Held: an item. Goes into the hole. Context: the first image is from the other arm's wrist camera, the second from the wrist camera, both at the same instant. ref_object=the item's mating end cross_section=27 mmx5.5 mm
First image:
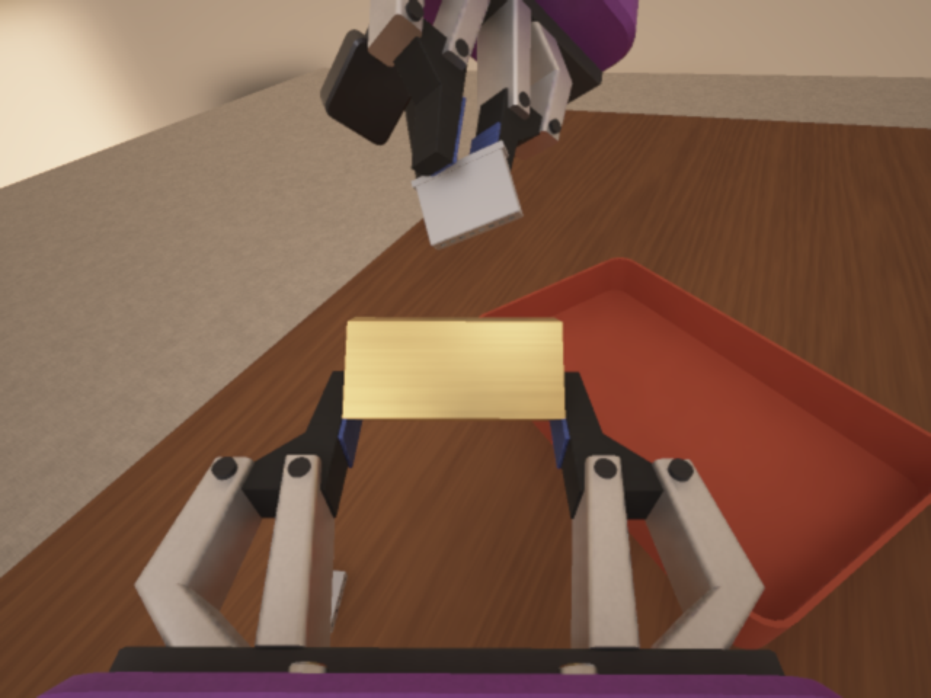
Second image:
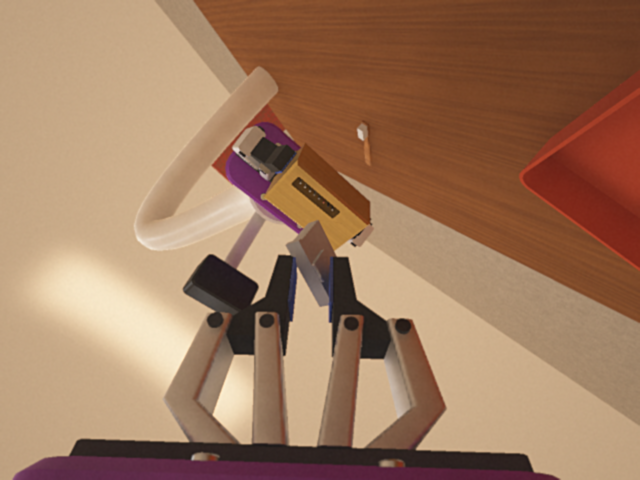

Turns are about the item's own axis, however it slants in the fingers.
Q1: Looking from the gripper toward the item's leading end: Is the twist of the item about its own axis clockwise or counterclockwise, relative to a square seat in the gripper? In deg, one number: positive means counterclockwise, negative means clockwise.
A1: 28.9
